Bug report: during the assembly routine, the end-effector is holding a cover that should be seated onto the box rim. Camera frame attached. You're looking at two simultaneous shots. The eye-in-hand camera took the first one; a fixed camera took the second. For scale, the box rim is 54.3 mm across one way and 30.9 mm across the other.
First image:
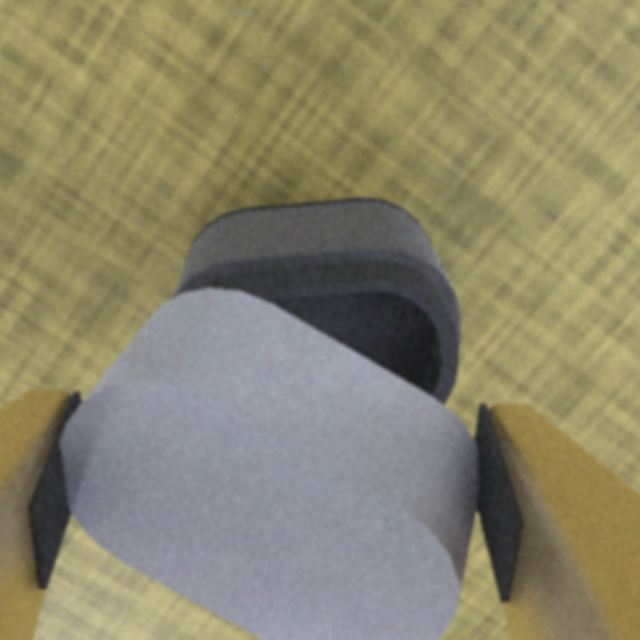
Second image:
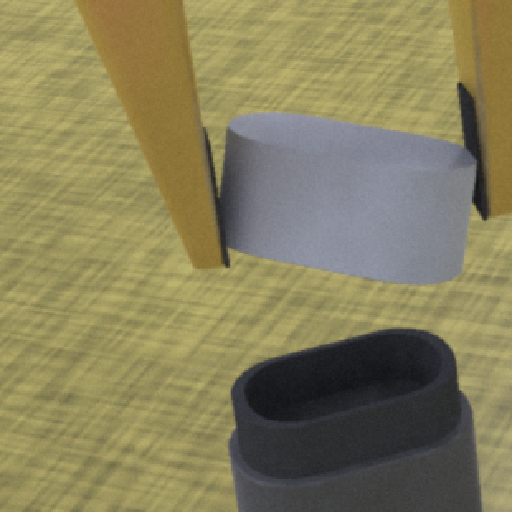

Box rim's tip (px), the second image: (343, 376)

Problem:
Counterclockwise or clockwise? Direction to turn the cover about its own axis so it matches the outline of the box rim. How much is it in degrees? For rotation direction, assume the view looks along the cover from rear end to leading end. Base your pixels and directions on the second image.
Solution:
32.5° counterclockwise
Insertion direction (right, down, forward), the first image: [0.00, -0.42, 0.91]
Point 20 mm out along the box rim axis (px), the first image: (315, 408)
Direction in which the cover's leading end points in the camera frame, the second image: [-0.11, 0.97, 0.20]

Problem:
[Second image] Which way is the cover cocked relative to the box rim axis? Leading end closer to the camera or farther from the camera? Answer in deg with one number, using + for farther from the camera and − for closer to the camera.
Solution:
-12.8

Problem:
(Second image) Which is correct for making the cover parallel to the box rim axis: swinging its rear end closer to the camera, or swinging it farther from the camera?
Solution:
Closer

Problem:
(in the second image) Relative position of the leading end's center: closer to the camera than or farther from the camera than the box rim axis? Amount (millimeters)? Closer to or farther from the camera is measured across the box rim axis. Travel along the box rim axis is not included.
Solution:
3.1 mm closer

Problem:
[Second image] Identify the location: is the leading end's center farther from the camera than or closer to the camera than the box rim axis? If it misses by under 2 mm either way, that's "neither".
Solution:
Closer

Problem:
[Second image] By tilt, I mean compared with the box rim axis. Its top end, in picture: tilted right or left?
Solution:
right

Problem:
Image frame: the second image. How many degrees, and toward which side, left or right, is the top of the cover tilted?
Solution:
13.7 degrees, right

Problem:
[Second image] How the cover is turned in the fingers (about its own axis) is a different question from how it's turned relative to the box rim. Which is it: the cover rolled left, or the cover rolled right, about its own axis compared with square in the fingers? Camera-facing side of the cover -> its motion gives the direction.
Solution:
Left

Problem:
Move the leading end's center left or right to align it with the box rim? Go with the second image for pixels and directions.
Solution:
Left

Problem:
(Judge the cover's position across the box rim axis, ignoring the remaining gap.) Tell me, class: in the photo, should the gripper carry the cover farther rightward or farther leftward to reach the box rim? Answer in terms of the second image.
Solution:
It should carry it farther leftward.
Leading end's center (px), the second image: (338, 250)
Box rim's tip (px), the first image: (313, 366)
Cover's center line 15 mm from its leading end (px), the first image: (276, 487)
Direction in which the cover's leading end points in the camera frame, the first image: [0.26, -0.57, 0.78]
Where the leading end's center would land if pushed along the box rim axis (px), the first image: (301, 349)

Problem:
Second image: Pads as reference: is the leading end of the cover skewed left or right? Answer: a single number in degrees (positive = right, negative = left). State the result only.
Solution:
-15.0
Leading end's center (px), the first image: (303, 429)
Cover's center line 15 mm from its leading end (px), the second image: (346, 187)
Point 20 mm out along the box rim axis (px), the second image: (334, 304)
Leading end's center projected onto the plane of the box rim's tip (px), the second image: (355, 382)

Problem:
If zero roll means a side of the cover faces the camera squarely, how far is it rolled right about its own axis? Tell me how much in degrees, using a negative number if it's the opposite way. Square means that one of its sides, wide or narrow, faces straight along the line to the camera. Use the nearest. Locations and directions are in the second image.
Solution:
-13.6

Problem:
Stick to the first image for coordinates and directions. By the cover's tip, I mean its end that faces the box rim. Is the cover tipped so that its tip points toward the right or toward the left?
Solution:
Its tip points toward the right.

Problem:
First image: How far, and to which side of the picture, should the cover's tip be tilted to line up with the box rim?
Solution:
15.8° to the left

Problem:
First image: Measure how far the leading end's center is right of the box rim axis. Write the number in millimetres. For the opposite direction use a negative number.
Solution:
-2.1
